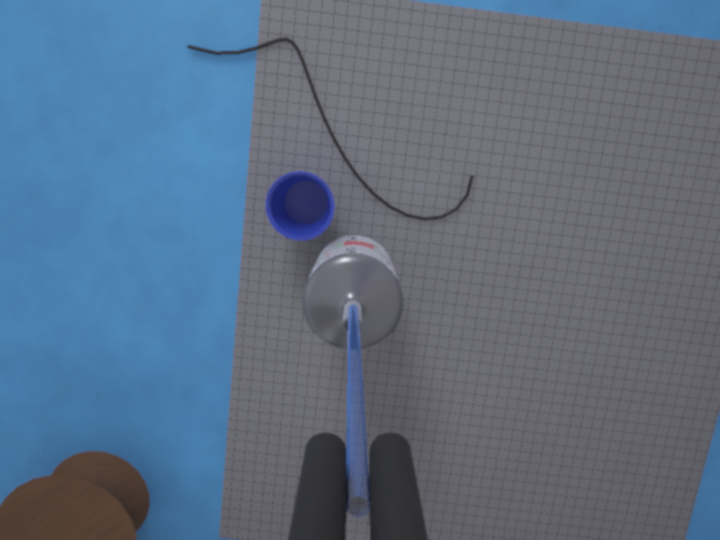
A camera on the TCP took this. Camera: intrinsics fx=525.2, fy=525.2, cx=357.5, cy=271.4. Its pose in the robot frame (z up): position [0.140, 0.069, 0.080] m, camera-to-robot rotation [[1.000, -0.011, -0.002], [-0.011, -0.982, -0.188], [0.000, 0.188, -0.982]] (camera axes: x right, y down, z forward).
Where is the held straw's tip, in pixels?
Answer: [353, 309]
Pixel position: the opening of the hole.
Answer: [352, 325]
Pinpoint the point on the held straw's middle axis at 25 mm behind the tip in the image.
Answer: [353, 324]
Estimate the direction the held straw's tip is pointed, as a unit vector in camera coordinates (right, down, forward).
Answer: [-0.02, -0.19, 0.98]
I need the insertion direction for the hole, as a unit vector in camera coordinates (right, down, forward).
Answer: [0.00, -0.19, 0.98]
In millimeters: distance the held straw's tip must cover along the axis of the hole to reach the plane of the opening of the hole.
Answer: 0.1 mm
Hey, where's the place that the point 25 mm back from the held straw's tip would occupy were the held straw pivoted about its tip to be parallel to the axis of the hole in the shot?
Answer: [352, 324]
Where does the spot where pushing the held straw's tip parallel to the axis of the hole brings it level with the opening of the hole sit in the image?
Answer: [353, 309]
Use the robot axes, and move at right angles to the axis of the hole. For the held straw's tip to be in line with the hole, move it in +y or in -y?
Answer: -y
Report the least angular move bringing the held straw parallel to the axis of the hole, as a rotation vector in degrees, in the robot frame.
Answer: [0, -1, 0]
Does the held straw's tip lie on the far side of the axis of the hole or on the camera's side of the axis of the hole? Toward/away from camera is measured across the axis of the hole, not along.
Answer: Camera's side
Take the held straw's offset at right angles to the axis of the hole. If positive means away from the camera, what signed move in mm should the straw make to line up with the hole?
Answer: +8.2 mm
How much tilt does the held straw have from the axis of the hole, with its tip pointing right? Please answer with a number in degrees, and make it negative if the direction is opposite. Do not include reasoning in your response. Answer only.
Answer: -1
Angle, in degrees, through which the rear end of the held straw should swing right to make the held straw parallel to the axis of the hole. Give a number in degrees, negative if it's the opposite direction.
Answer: -1
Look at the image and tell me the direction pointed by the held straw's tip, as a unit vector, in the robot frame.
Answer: [-0.02, 0.00, -1.00]
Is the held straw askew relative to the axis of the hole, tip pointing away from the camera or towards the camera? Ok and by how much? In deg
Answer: 0°
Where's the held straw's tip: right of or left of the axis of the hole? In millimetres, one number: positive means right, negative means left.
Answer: 0.2
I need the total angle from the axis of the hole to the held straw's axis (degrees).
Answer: 1
